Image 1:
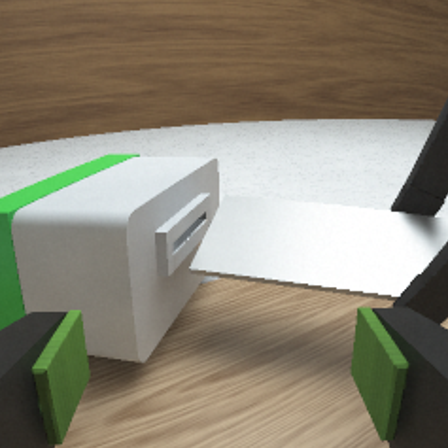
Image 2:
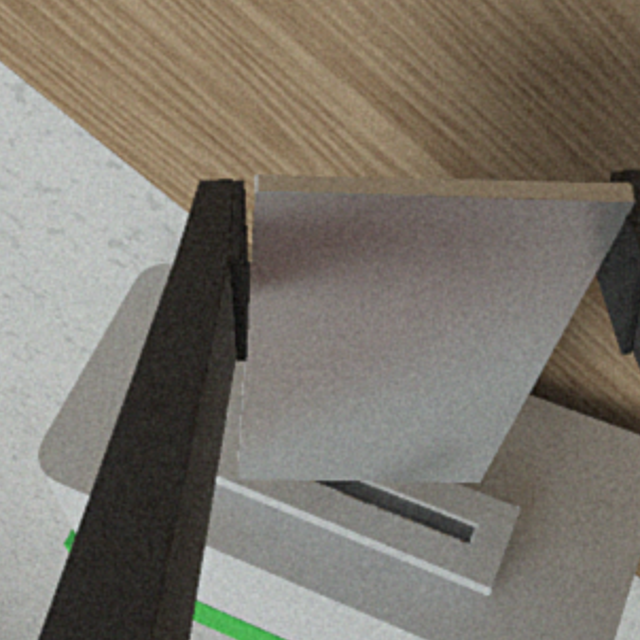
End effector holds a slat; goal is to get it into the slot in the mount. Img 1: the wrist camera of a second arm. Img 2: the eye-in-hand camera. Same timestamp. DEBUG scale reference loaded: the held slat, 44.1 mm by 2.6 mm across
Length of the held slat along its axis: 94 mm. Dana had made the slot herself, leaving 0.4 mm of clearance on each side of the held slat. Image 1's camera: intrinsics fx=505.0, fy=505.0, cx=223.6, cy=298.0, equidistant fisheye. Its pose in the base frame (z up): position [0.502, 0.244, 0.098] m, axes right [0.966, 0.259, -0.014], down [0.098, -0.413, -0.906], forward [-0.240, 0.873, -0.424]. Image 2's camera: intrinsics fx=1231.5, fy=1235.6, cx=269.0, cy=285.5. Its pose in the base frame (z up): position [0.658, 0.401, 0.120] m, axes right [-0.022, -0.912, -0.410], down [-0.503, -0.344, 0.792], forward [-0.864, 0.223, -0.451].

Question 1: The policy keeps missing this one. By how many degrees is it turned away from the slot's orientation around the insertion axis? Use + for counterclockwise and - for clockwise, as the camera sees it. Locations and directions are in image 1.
24.3°
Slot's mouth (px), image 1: (191, 230)
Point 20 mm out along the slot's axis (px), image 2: (359, 445)
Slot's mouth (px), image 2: (358, 488)
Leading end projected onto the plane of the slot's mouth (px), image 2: (358, 488)
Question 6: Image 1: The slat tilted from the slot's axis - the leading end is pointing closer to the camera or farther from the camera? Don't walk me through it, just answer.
Farther
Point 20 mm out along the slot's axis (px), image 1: (241, 233)
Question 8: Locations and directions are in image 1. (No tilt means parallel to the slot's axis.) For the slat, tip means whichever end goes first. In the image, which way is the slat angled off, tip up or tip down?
Tip up
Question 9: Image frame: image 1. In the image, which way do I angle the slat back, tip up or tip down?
Tip down
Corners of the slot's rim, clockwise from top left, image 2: (252, 437), (475, 525), (469, 542), (245, 452)
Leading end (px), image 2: (358, 474)
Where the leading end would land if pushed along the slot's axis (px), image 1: (191, 230)
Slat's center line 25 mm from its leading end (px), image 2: (375, 420)
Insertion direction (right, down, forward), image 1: [-0.97, -0.09, 0.22]
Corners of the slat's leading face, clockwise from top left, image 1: (224, 194), (225, 199), (190, 273), (188, 268)
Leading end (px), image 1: (208, 231)
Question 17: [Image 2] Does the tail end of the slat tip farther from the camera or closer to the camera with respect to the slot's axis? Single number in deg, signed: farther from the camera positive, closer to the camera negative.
-1.3
